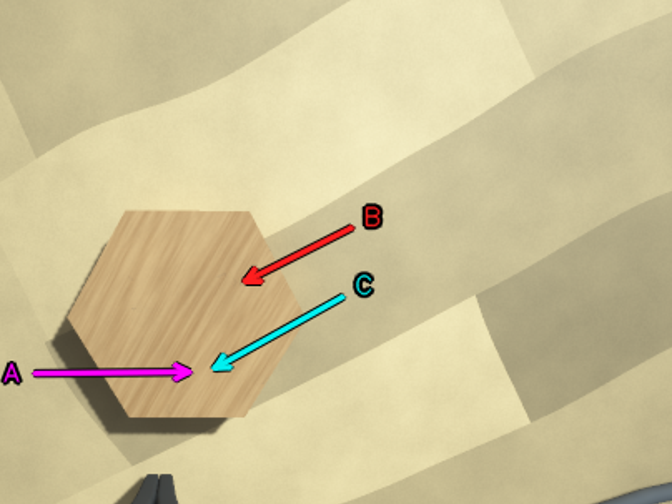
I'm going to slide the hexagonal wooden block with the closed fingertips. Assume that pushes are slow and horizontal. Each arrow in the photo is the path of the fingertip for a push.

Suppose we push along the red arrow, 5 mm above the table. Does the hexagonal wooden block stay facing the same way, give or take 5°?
Yes.
